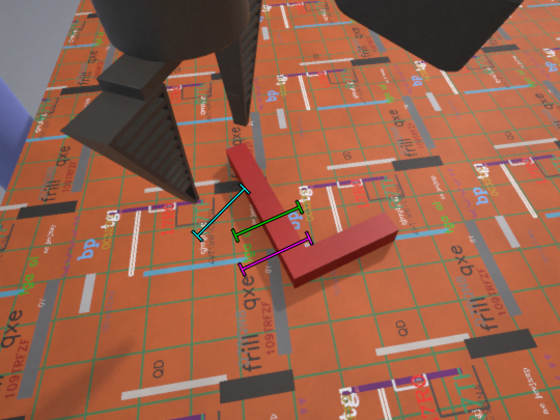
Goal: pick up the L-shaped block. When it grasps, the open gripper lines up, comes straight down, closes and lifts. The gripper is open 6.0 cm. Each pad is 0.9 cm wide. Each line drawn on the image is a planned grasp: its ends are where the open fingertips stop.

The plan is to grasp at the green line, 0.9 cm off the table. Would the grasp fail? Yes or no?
No
